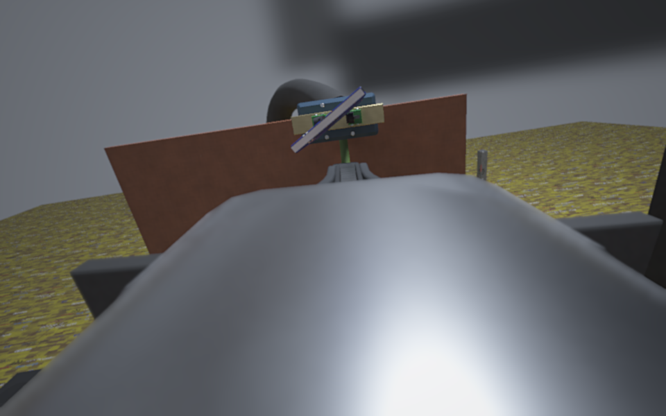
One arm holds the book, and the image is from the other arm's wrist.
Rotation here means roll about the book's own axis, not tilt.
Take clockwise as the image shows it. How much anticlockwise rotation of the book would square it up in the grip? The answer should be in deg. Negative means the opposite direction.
-31

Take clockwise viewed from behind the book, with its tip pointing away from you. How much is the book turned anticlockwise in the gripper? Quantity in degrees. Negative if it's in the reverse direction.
-31

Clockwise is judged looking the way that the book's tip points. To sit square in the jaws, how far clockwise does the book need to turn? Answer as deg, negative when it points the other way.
-31

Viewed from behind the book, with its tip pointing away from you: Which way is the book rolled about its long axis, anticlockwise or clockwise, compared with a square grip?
Clockwise
